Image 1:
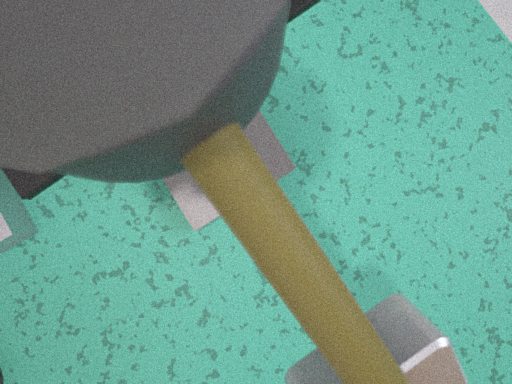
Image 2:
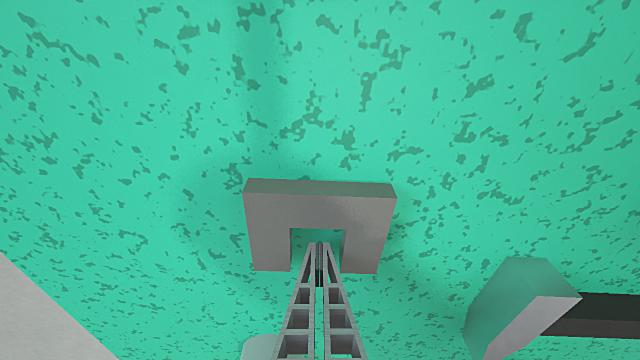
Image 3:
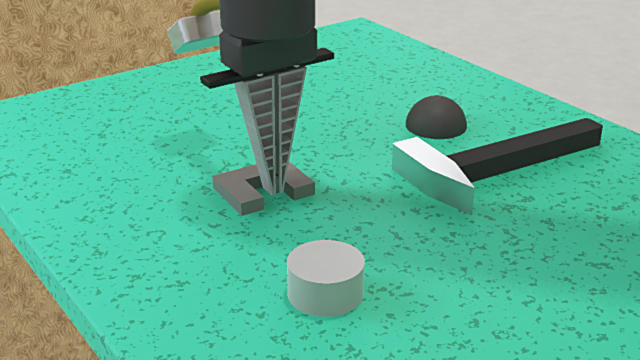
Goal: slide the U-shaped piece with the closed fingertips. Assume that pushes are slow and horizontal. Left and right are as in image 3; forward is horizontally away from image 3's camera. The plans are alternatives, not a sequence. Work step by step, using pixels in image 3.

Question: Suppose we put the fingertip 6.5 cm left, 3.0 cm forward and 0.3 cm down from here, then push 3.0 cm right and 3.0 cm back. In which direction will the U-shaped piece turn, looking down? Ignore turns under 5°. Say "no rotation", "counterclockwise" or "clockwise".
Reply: Center of mass: (261, 183)
Path: (201, 176) to (232, 193)
Looking along the push, its line passes 2.9 cm right of the center of mass.
Pushing on the right turns it counterclockwise.
Answer: counterclockwise

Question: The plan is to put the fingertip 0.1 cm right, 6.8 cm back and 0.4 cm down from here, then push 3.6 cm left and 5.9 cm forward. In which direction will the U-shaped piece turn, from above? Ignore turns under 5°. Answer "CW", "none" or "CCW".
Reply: Center of mass: (261, 183)
Path: (271, 235) to (231, 198)
Looking along the push, its line passes 3.3 cm left of the center of mass.
Pushing on the left turns it clockwise.
Answer: CW

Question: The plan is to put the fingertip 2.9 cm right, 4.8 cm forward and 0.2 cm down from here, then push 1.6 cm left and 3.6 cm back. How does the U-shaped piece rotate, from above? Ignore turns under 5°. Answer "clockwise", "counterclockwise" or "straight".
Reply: Center of mass: (261, 183)
Path: (307, 165) to (288, 184)
Looking along the push, its line passes 2.3 cm left of the center of mass.
Pushing on the left turns it clockwise.
Answer: clockwise

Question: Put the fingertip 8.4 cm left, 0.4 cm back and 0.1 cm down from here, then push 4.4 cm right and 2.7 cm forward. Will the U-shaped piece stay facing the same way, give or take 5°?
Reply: Center of mass: (261, 183)
Path: (174, 193) to (229, 178)
Looking along the push, its line passes 2.1 cm left of the center of mass.
Pushing on the left turns it clockwise.
Answer: No.

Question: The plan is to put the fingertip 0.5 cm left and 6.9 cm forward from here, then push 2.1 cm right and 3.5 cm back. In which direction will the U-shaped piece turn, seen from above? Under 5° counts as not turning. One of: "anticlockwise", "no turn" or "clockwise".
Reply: Center of mass: (261, 183)
Path: (271, 153) to (292, 171)
Looking along the push, its line passes 3.3 cm left of the center of mass.
Pushing on the left turns it clockwise.
Answer: clockwise
